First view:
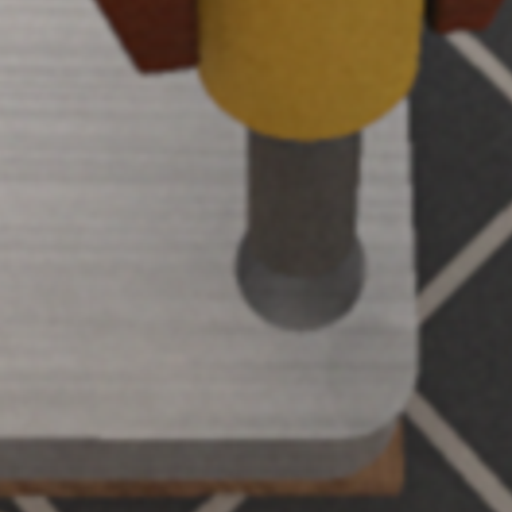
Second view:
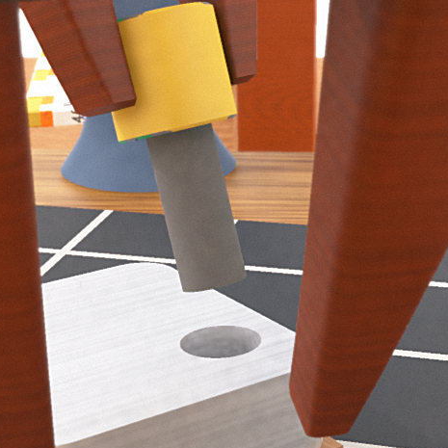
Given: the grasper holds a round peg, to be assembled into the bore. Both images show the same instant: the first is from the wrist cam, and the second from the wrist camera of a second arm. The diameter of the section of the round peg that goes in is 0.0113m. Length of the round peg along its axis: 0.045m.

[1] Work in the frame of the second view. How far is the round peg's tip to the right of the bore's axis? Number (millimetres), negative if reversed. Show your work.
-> Tip at (214, 283), bore at (220, 341)
Gap along the axis ≈ 11.1 mm
Pushed straight in, it lands at (218, 342)
Its miss has a component of 2.2 px left
Scale that way ≈ 5.71 px/mm
Offset = 2.2 / 5.71 = 0.4 mm
Final answer: -0.4
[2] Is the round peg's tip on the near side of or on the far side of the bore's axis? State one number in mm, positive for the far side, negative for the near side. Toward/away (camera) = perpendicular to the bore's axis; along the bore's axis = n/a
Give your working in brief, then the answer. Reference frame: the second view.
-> The second view: tip at (214, 283), bore at (220, 341)
The first view: tip at (301, 230), bore at (301, 265)
Let g be the gap along the axis, d the offset away from the second view's camera, and s the offset to the right in the second view
s ≈ -0.4 mm
In the second view it looks 10.0 mm out along the axis: 0.92 g + 0.39 d = 10.0
In the first view it looks 3.4 mm out along the axis: 0.35 g + 0.88 d - 0.31 s = 3.4
Solving: g = 11.2 mm, d = -0.7 mm
Final answer: -0.7
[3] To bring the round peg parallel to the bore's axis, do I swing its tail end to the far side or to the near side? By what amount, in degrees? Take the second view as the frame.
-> near side, 11°
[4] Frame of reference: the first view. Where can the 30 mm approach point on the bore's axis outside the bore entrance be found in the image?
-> (323, 149)
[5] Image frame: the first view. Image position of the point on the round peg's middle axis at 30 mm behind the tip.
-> (307, 30)
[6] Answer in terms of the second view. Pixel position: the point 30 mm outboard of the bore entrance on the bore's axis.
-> (210, 174)
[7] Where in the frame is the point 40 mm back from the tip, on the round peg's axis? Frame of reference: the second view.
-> (159, 50)
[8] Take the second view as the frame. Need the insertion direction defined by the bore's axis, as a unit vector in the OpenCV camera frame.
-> [0.06, 0.94, 0.35]
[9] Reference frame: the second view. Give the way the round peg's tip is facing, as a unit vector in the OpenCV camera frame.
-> [0.23, 0.96, 0.16]
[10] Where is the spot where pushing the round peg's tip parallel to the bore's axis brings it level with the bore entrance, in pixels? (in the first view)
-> (294, 269)
